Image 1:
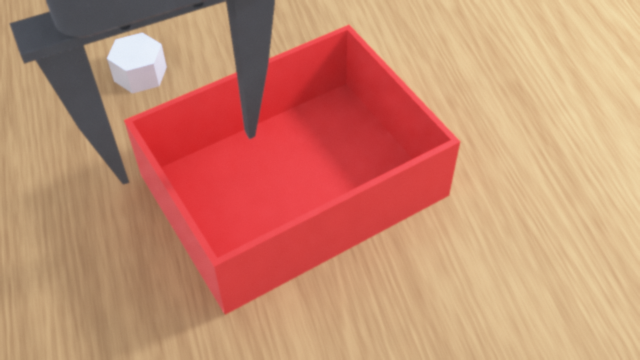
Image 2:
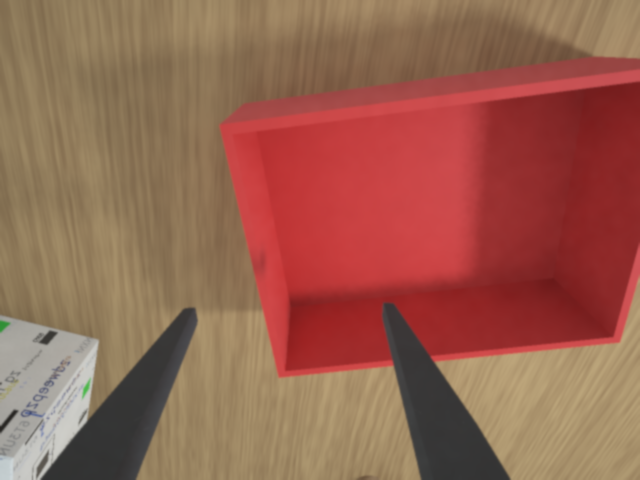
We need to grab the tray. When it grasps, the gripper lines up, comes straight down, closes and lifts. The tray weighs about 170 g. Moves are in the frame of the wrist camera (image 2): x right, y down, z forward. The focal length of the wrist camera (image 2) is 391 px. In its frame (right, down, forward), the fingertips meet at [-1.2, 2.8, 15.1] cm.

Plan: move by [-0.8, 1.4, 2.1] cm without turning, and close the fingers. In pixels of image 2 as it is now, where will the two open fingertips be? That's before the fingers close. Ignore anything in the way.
[193, 337] and [356, 332]

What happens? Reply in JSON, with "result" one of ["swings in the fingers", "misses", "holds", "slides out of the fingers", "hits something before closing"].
{"result": "misses"}
